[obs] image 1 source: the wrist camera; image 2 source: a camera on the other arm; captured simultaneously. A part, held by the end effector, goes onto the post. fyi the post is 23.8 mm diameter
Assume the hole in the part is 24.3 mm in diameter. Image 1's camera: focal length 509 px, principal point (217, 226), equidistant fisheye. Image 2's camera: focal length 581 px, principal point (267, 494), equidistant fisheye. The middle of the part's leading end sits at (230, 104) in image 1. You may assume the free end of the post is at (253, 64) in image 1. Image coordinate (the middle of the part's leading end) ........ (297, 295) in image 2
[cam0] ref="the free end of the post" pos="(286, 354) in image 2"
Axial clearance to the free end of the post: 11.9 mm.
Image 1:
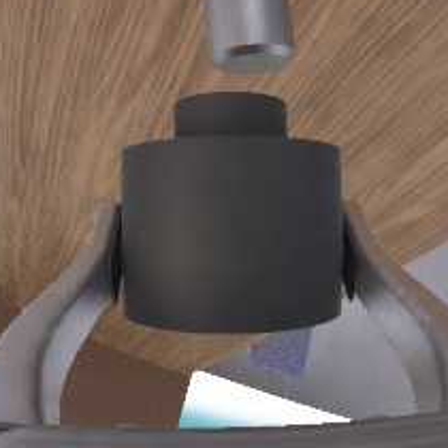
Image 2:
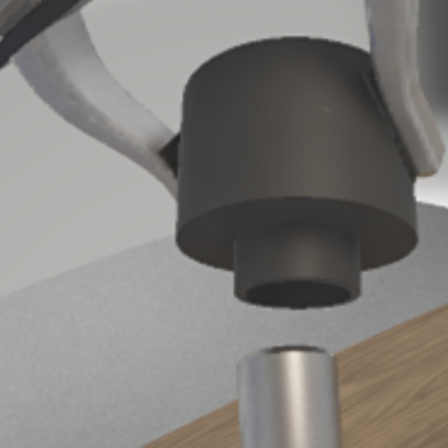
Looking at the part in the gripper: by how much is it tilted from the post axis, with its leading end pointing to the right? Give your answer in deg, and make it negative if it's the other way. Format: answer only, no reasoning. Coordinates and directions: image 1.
4
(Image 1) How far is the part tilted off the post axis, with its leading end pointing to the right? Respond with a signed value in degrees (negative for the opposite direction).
4
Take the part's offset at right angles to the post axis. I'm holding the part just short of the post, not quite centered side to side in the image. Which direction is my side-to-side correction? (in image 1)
Rightward.
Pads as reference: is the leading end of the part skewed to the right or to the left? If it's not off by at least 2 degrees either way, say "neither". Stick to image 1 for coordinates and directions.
neither
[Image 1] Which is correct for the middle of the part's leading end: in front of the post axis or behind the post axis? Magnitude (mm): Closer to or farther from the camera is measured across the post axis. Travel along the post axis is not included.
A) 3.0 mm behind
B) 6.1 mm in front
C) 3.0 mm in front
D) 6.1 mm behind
B
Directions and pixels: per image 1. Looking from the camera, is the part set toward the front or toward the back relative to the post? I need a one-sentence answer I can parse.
It is set toward the front.
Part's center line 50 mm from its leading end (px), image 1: (232, 301)
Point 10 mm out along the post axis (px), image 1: (256, 100)
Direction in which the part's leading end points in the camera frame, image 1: [-0.01, -1.00, -0.02]
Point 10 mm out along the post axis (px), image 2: (284, 314)
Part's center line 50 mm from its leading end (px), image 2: (294, 109)
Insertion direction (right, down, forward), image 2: [0.05, 1.00, 0.03]
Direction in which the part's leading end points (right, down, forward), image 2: [0.00, 1.00, 0.09]
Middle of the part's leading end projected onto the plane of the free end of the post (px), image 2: (300, 345)
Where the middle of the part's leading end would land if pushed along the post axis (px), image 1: (226, 60)
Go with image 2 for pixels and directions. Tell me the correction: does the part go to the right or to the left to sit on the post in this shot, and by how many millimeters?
To the left, 3.4 millimeters
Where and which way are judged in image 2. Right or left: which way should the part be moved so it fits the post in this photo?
left
